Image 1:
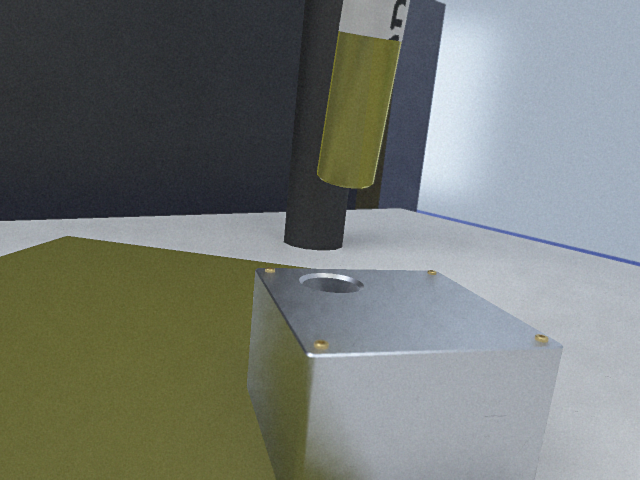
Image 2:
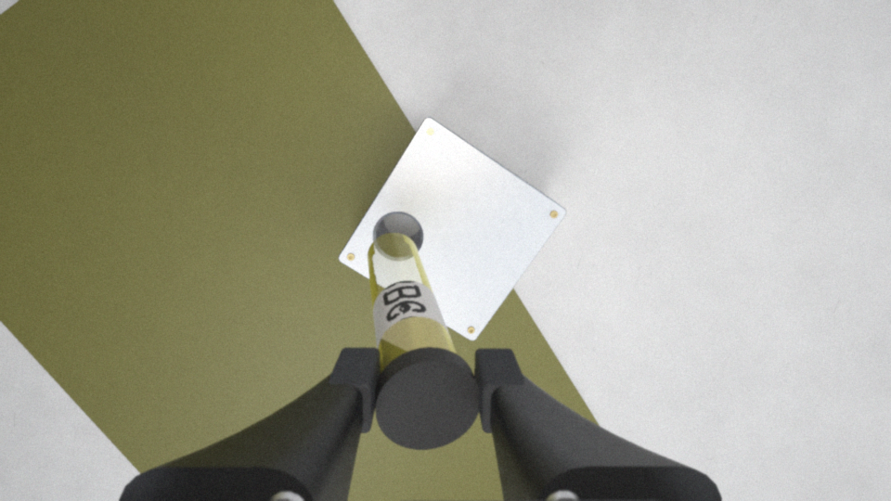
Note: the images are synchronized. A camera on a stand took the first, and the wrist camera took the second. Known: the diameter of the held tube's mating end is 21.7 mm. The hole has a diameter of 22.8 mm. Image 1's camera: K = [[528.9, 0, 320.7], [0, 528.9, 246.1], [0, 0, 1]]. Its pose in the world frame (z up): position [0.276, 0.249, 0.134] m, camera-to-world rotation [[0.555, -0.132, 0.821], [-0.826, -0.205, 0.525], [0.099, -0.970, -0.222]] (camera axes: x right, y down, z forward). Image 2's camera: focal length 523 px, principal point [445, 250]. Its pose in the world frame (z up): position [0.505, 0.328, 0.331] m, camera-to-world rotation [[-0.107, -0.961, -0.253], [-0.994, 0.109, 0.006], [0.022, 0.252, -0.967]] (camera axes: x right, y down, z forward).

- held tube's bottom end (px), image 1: [344, 180]
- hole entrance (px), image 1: [331, 282]
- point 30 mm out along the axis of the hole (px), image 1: [339, 207]
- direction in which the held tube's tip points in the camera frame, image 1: [-0.15, 0.91, 0.39]
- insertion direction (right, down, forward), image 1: [-0.10, 0.97, 0.22]
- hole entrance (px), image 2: [398, 236]
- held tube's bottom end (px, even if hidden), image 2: [392, 256]
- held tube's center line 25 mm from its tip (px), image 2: [398, 279]
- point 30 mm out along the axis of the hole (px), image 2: [393, 251]
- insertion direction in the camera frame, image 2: [-0.02, -0.25, 0.97]
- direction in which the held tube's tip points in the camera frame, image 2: [-0.18, -0.35, 0.92]
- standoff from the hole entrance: 40 mm
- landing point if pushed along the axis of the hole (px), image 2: [398, 234]
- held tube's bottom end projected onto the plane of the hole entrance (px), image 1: [333, 282]
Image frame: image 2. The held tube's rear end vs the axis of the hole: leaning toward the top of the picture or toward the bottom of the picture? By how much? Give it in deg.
6.0° down
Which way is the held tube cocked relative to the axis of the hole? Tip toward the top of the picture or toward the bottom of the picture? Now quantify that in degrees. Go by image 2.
6.0° up
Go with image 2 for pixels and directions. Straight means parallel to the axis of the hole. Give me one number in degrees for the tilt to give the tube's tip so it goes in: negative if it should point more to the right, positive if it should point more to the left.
-9.1°
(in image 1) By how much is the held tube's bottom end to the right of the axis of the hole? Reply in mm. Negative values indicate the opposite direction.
1
